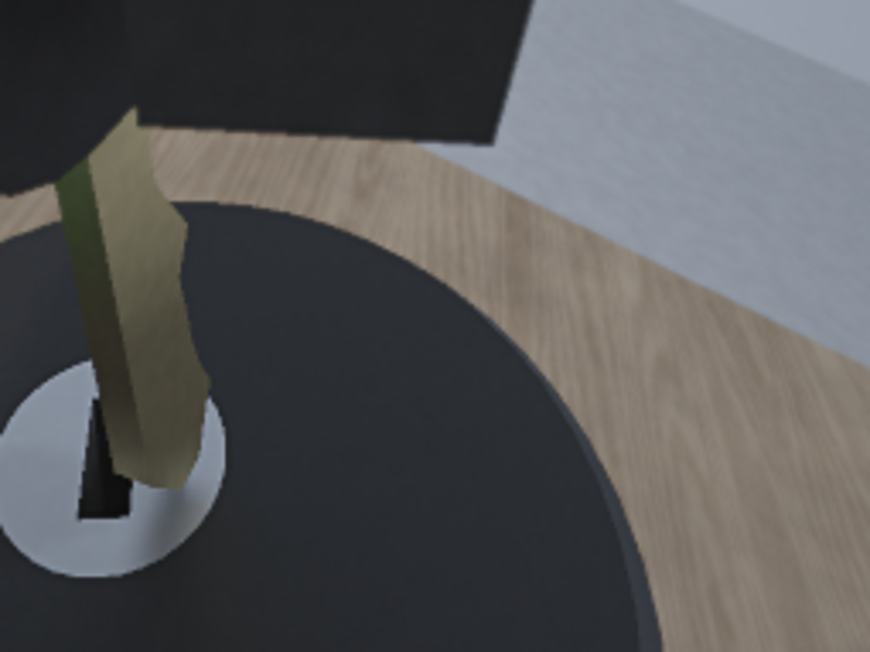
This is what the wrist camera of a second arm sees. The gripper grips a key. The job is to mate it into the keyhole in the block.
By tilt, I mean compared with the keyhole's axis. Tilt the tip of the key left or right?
Left
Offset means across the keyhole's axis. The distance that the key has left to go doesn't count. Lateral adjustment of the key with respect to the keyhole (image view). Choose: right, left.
Left
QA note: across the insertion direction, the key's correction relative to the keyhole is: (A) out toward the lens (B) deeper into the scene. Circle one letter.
B
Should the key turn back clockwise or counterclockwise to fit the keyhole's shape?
counterclockwise
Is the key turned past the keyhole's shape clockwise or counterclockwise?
clockwise
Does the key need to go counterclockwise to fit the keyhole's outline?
Yes
